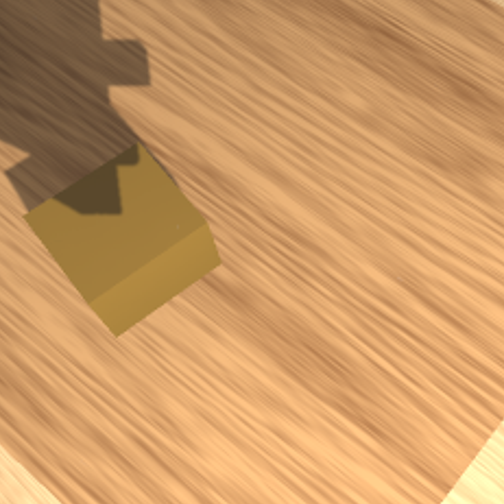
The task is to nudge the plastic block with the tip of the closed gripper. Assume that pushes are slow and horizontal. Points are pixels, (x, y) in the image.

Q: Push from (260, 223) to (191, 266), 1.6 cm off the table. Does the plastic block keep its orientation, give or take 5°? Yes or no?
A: No
